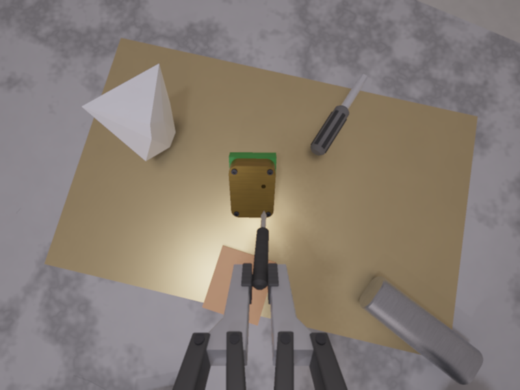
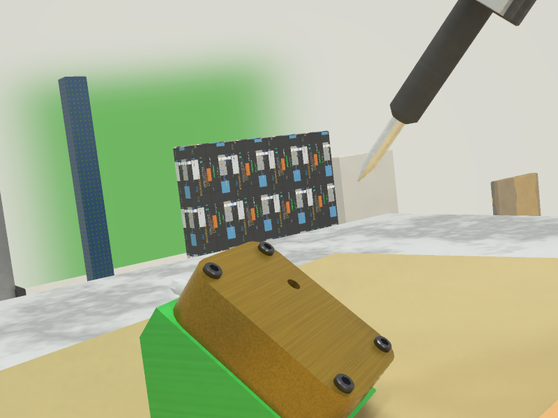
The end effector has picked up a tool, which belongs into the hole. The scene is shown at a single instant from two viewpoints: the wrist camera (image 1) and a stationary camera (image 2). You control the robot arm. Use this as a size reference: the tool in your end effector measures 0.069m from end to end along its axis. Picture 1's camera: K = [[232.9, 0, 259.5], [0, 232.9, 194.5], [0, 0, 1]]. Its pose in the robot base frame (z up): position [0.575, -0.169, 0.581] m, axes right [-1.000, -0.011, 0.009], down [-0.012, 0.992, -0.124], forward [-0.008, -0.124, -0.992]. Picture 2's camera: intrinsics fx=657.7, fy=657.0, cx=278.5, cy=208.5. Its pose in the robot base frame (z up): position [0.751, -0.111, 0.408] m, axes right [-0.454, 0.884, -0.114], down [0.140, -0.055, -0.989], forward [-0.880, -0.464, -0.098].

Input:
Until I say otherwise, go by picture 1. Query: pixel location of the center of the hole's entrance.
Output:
x=263, y=186

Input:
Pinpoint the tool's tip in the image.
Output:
x=264, y=211

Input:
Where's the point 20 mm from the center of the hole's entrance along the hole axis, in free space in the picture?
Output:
x=263, y=198

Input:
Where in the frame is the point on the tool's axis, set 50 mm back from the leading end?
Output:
x=261, y=260

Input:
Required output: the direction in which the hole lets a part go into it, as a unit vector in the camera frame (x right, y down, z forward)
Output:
[0.00, -0.54, 0.84]

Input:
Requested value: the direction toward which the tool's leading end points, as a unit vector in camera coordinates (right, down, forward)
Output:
[0.05, -0.56, 0.82]

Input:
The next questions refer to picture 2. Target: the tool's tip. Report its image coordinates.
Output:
x=358, y=181

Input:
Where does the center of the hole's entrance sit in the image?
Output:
x=293, y=284

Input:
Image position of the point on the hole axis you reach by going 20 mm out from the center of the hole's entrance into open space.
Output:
x=326, y=234

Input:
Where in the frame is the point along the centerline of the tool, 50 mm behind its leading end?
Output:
x=459, y=30

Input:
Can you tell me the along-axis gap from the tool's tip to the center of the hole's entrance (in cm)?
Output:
3.96 cm

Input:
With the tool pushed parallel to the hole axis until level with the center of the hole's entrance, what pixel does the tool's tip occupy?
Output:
x=292, y=282

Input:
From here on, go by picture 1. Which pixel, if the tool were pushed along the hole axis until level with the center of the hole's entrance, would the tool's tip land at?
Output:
x=263, y=185

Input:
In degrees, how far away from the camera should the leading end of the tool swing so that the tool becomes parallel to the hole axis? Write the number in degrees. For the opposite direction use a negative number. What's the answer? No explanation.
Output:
1.4

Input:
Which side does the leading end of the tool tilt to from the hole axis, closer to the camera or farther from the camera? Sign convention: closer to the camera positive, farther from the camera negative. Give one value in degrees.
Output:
1.4

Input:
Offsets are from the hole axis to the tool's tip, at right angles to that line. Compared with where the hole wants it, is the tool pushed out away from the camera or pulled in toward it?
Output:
Pulled in

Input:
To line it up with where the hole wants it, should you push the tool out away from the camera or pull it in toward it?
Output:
Push out

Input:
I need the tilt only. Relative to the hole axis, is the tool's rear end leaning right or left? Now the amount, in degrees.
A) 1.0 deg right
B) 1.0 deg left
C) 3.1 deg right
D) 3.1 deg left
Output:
D

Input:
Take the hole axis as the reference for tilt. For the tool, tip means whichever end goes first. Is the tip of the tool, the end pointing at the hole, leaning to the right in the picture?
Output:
Yes
